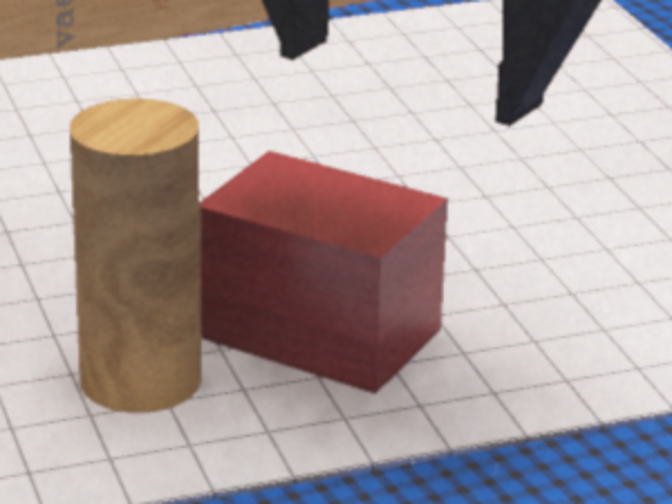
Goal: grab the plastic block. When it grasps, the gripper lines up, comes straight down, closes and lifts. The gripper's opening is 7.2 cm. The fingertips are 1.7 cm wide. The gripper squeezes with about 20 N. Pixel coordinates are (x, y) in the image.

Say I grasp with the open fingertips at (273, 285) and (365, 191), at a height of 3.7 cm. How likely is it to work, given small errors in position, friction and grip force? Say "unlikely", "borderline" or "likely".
likely
